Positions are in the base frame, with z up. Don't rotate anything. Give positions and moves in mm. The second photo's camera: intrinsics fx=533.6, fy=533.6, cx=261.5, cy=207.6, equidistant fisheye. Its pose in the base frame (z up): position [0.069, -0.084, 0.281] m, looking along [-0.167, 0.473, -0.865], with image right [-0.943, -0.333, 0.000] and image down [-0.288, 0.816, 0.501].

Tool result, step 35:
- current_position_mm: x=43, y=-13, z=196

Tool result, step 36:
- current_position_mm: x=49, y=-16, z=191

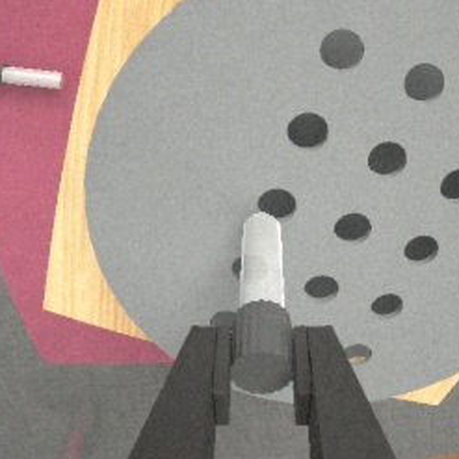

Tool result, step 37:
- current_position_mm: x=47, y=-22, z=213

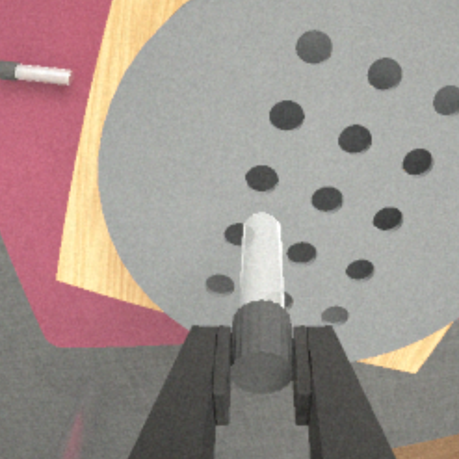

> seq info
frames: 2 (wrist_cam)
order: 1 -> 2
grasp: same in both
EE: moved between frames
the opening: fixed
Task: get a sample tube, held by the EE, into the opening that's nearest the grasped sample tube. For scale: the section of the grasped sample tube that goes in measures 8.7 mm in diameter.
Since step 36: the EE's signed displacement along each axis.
x=-2, y=-6, z=22
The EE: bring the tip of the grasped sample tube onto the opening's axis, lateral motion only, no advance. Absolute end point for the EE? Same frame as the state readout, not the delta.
x=47, y=-22, z=213
